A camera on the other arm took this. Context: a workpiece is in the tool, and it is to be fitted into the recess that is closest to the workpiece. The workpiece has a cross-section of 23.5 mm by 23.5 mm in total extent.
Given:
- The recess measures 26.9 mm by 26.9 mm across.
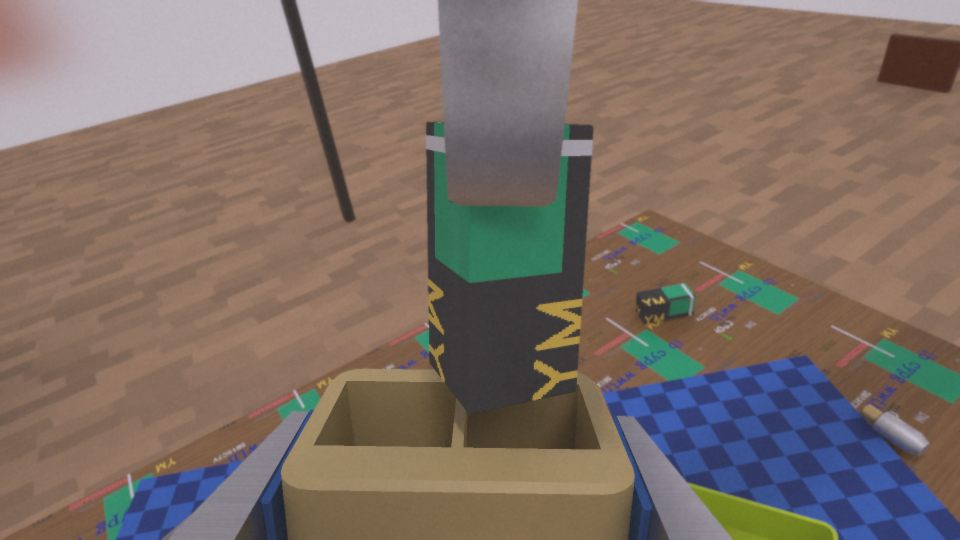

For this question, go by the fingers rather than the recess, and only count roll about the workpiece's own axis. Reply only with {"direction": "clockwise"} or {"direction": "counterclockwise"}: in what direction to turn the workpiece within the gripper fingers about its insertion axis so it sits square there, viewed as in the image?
{"direction": "clockwise"}

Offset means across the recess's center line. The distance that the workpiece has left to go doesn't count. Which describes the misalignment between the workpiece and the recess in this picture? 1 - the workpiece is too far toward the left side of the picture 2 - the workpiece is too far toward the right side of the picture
1

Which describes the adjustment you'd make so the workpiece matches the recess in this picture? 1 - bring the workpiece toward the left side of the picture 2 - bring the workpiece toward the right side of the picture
2

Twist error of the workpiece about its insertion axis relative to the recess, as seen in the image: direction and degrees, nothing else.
counterclockwise 23.6°

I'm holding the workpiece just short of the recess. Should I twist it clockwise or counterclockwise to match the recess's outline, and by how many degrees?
Clockwise, 23.6 degrees.

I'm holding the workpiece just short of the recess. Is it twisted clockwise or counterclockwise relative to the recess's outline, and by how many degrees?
Counterclockwise, 23.6 degrees.
